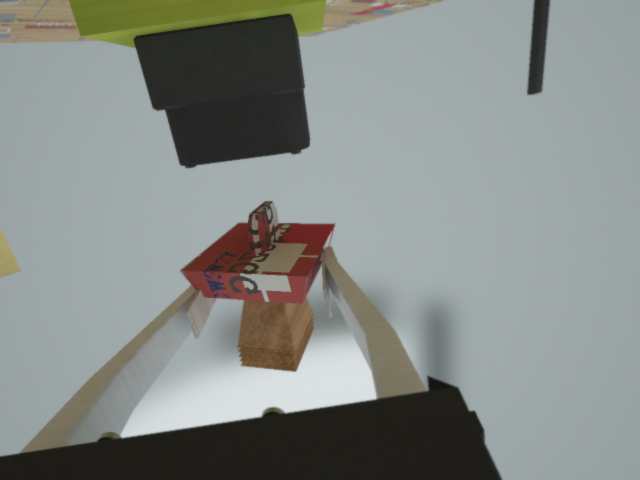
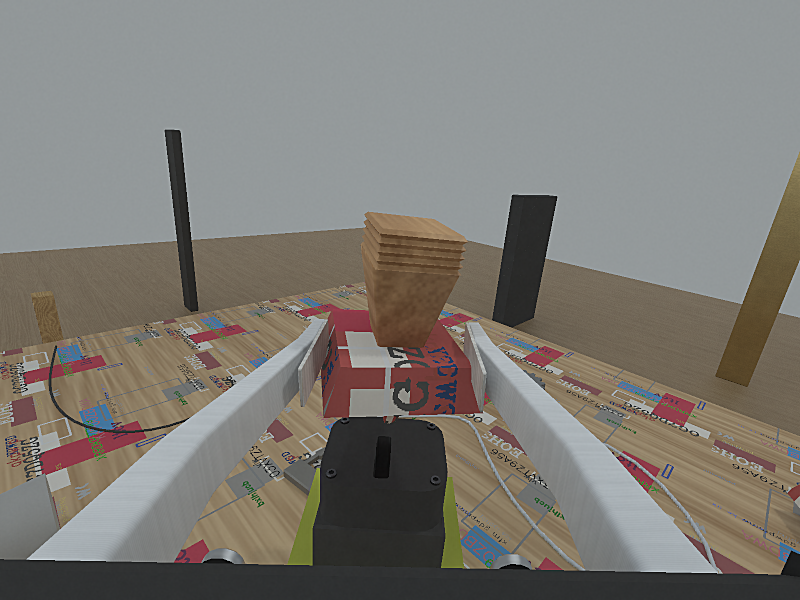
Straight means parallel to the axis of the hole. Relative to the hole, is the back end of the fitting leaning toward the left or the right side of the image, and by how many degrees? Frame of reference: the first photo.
Toward the left side, 3 degrees
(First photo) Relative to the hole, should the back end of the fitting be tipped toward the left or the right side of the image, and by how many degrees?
Toward the right side, 3 degrees
